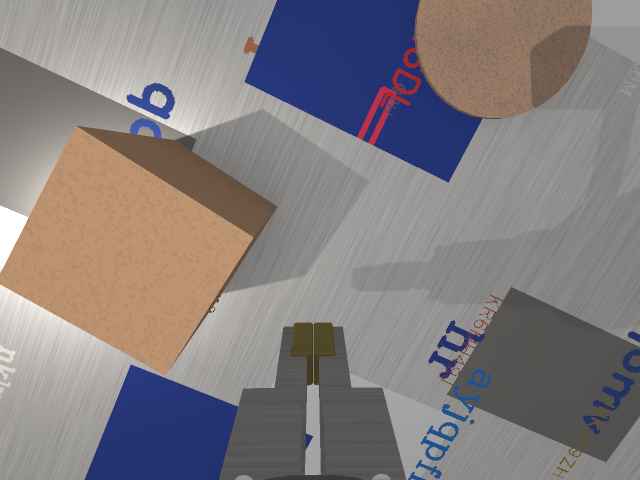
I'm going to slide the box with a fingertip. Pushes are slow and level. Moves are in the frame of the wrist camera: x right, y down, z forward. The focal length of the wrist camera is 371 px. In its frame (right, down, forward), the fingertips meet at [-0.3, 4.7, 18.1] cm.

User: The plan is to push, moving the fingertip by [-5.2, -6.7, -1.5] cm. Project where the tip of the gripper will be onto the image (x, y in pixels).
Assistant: [197, 196]

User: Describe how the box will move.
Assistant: It slides, and turns counterclockwise by about 40° (seen from above).

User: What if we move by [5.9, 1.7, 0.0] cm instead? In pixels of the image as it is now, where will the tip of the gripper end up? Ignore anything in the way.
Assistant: [434, 371]

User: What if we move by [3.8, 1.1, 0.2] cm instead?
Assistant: [390, 358]
